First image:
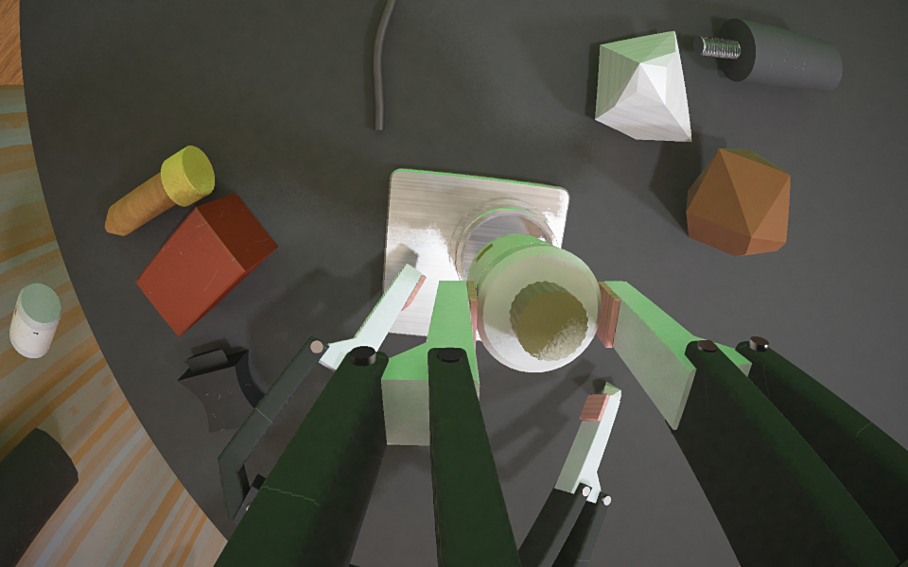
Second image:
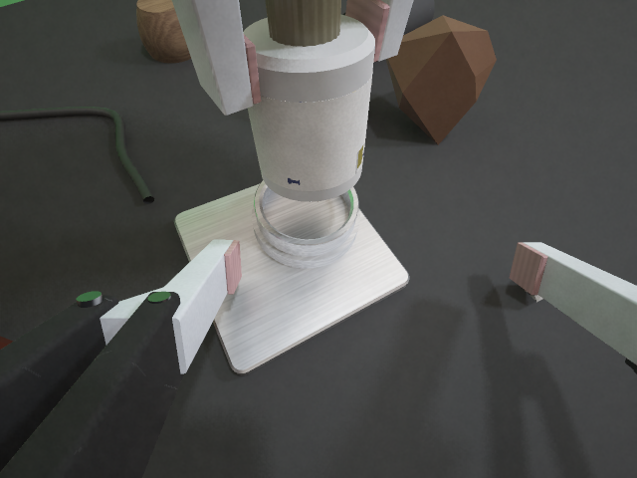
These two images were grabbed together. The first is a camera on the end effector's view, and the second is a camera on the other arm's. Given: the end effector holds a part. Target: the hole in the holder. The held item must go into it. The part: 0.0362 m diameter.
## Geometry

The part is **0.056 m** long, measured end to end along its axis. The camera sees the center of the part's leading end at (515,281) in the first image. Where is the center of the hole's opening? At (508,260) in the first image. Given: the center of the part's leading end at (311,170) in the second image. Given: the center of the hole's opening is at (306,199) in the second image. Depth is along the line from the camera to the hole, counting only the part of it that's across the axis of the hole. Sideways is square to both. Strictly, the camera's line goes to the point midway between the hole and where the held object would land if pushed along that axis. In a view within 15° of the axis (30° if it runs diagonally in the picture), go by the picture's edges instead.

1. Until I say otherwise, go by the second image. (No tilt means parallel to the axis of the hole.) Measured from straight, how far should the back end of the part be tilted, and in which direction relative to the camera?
6.9°, toward the camera
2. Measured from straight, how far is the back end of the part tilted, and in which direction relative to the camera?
6.9°, away from the camera
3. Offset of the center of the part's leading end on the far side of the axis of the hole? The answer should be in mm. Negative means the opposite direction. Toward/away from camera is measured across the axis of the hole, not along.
-2.1
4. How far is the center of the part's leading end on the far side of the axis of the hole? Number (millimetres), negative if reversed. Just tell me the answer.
-2.1
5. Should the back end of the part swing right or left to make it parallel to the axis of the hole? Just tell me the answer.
Right
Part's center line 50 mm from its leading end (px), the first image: (547,319)
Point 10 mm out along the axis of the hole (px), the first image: (511,267)
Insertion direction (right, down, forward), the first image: [-0.03, -0.33, 0.94]
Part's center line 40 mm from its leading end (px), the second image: (305,51)
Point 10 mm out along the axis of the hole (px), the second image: (307,183)
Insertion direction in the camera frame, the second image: [-0.06, 0.52, 0.85]
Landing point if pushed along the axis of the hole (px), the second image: (309,203)
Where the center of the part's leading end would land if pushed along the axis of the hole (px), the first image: (507,265)
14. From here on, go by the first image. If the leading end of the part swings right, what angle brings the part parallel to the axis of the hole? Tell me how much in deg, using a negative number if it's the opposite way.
4.0
